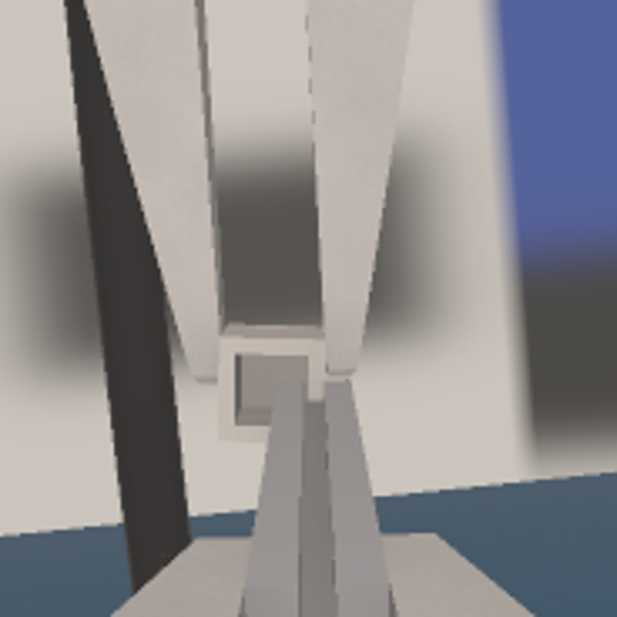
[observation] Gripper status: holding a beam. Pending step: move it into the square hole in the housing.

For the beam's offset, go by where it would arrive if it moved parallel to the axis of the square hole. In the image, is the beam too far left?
No
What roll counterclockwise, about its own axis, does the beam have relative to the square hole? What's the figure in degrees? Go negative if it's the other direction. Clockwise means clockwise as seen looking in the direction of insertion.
2
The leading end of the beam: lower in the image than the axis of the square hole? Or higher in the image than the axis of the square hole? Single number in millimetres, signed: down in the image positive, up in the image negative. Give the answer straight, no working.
4.3
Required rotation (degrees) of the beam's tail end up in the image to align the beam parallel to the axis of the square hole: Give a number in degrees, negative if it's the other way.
2
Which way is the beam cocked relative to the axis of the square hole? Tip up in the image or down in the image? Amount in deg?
up, 2 degrees
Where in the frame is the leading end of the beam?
(314, 416)
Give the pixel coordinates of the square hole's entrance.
(271, 390)
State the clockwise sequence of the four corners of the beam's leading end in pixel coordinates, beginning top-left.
(277, 381), (350, 379), (351, 450), (279, 451)
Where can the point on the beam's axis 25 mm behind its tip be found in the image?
(315, 450)
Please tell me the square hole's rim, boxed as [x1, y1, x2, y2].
[234, 353, 308, 427]
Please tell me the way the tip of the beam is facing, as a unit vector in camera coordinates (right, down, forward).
[-0.01, -0.21, 0.98]
